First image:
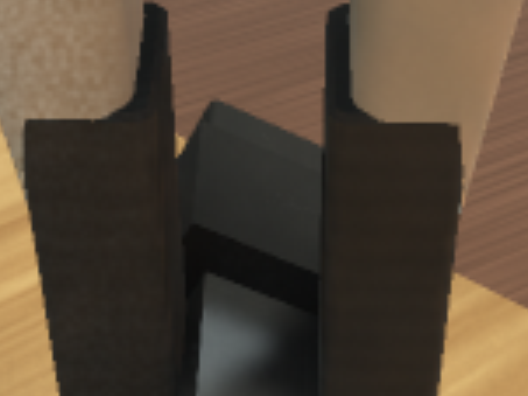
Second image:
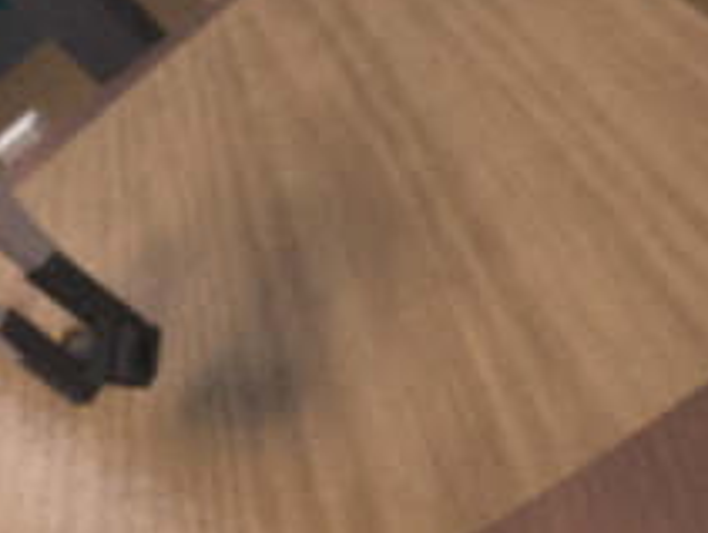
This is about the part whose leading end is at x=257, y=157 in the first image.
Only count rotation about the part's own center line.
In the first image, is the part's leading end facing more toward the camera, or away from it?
away
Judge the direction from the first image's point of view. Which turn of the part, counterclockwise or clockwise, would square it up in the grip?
counterclockwise
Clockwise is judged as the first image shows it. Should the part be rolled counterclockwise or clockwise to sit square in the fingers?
counterclockwise
